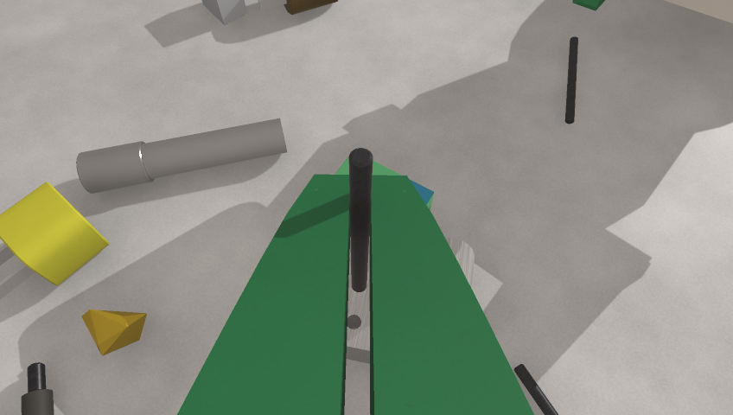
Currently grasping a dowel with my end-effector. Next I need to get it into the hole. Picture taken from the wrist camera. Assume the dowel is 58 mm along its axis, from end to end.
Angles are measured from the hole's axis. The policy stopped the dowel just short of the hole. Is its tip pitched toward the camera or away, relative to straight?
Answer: Its tip is pitched toward the camera.
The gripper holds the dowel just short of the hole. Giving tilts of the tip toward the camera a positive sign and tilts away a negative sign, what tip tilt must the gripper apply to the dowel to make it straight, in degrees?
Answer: -2.2°
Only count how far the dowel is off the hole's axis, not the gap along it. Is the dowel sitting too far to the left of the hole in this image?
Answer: No
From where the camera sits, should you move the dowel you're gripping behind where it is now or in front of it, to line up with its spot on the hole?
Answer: Behind
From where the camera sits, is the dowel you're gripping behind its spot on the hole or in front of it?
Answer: In front
